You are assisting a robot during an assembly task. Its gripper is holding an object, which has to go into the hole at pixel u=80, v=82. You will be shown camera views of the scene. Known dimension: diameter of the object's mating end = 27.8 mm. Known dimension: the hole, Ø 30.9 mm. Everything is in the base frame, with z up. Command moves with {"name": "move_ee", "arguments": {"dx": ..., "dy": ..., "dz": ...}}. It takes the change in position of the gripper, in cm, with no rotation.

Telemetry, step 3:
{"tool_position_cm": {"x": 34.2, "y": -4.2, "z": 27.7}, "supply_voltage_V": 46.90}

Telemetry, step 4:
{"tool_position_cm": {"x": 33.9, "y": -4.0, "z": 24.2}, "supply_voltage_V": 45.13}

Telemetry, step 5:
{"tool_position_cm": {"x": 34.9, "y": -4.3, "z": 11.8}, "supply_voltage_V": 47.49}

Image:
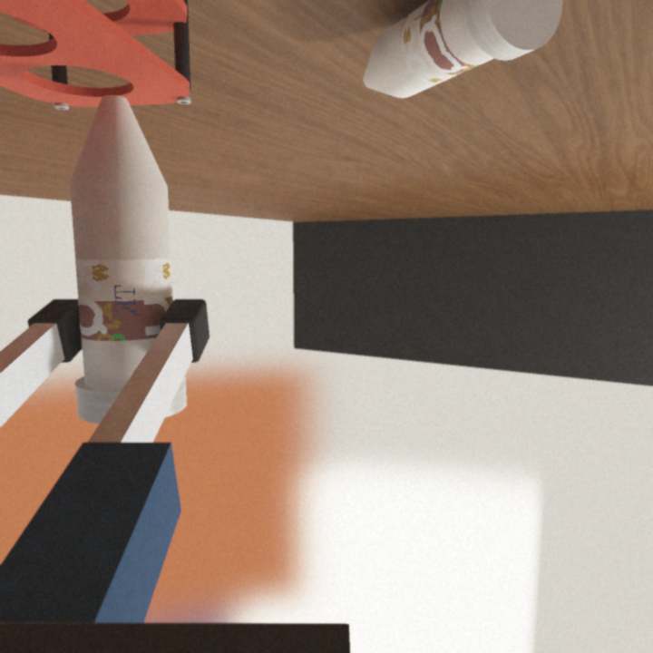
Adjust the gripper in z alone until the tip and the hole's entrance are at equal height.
{"name": "move_ee", "arguments": {"dx": 0.0, "dy": 0.0, "dz": -0.7}}

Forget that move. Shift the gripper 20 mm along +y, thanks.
{"name": "move_ee", "arguments": {"dx": 0.0, "dy": 2.0, "dz": 0.0}}

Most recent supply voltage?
47.49 V
